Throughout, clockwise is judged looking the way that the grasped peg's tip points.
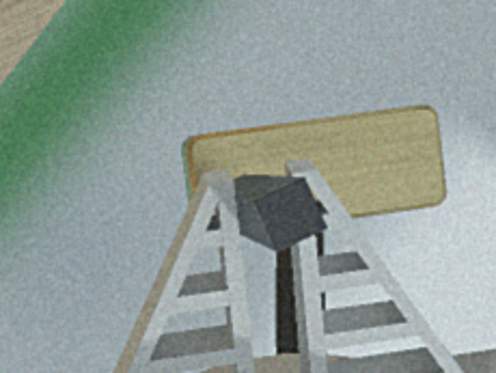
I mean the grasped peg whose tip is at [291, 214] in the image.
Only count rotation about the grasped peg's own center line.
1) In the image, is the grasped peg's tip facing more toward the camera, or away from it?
toward

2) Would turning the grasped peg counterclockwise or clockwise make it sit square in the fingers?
counterclockwise
